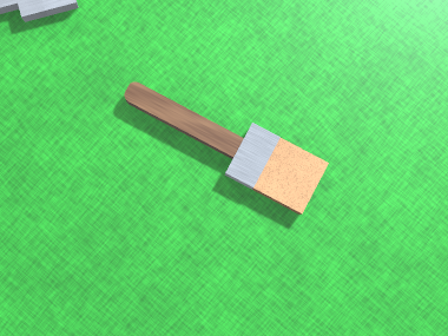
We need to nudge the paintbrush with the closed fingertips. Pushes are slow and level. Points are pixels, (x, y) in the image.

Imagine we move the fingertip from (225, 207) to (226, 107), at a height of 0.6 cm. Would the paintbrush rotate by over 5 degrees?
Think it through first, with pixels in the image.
In the image, it goes mostly up.
The center of mass is at (239, 149).
The push's line passes left of the center of mass.
Pushing up, left of the center of mass, turns it clockwise.
Answer: Yes
